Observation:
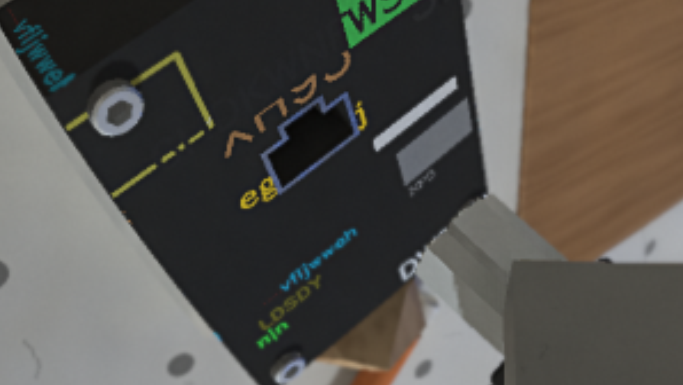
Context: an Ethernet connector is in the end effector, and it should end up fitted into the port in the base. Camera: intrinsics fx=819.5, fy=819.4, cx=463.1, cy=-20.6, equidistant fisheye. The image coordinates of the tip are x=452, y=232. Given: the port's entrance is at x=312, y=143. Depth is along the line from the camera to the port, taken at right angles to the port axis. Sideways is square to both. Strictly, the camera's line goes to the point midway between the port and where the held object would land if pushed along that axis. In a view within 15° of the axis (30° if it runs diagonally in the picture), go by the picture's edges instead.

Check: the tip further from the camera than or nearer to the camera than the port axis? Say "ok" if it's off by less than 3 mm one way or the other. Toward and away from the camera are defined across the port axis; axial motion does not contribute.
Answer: further
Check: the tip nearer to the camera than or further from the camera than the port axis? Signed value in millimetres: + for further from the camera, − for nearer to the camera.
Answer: 7.5
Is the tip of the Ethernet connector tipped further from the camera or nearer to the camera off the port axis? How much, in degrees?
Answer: nearer, 15 degrees
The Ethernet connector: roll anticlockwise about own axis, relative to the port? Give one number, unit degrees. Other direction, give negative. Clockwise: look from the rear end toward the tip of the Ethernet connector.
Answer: -14
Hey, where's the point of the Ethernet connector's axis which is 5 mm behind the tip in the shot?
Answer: x=482, y=260
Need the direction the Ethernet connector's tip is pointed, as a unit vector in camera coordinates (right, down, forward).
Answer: [-0.72, -0.59, 0.37]
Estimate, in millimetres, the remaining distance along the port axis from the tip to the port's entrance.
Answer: 18.5 mm
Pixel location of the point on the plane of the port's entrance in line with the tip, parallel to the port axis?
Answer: x=354, y=149
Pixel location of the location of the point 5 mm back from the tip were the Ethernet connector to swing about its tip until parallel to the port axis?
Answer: x=482, y=256
